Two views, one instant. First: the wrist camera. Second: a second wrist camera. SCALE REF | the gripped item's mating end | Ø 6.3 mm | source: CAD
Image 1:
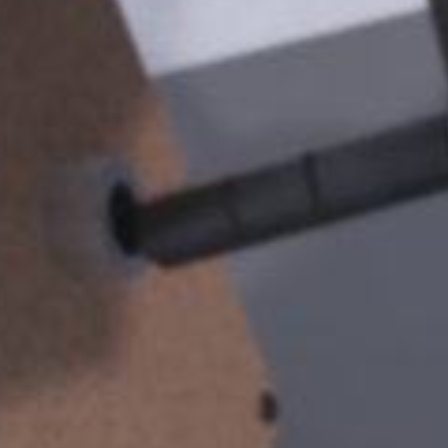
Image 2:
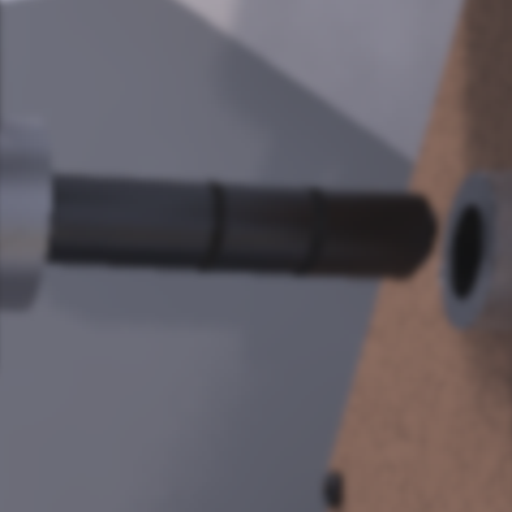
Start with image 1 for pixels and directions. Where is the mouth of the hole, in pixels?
[126, 220]

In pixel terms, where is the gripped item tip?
[147, 239]

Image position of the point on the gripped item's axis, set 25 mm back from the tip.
[410, 162]

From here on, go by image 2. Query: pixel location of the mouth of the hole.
[466, 252]

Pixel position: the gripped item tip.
[422, 237]

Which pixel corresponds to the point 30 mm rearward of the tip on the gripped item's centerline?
[31, 218]

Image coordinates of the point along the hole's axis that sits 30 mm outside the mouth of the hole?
[56, 266]

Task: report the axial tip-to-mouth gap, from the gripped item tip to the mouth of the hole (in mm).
2.6 mm

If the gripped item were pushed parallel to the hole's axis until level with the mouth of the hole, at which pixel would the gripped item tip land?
[457, 236]

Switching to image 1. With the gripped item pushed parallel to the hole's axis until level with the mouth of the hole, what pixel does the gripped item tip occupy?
[120, 241]

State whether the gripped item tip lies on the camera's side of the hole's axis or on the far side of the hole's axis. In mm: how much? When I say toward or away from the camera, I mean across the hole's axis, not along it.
camera's side, 1.8 mm

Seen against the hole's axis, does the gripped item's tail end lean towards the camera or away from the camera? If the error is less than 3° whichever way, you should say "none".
none

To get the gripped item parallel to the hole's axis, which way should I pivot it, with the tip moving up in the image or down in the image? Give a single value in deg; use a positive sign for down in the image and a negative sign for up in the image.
-11.3

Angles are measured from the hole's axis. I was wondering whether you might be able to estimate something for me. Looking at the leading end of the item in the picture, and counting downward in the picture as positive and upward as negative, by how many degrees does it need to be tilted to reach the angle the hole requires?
-11.3°

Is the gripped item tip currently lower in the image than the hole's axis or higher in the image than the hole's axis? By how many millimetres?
lower, 1.8 mm

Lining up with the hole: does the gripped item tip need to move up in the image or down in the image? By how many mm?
up, 1.8 mm

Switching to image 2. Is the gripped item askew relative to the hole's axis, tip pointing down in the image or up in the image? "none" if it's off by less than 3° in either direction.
down

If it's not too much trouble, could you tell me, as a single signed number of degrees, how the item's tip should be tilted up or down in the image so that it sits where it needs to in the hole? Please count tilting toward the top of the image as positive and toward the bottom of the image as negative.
+4.3°

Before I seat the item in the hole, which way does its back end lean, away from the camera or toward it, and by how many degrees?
Toward the camera, by 10.5 degrees.

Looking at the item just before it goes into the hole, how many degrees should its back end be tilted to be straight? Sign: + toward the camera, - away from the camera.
-10.5°
